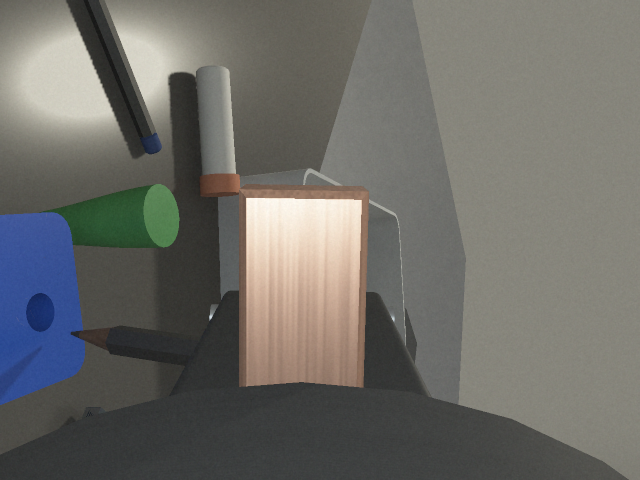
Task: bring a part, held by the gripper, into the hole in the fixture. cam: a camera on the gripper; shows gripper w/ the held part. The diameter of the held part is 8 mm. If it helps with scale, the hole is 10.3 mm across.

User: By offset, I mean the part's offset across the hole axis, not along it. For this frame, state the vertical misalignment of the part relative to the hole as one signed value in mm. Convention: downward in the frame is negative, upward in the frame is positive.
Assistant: -6 mm
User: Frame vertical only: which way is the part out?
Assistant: Toward the bottom
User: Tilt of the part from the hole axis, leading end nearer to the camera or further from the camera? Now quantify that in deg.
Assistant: further, 1°
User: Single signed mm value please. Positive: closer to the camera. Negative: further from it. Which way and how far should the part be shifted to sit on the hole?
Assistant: 7
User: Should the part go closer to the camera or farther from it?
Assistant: Closer
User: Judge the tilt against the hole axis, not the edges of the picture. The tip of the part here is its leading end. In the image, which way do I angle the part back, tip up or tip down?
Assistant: Tip down
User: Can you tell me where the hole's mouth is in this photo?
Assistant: [40, 312]
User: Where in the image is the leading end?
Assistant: [71, 333]
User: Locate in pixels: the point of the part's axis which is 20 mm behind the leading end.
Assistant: [132, 342]
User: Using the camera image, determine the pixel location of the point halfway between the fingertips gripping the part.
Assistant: [301, 361]
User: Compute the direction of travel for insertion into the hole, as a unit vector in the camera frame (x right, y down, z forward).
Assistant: [-0.94, 0.08, 0.32]
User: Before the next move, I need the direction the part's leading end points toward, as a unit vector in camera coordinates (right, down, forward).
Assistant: [-0.94, -0.07, 0.35]
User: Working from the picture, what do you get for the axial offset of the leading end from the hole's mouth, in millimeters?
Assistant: 4 mm
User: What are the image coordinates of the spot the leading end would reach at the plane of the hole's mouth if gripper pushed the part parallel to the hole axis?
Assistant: [58, 333]
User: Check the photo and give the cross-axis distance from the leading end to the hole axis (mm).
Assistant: 9 mm
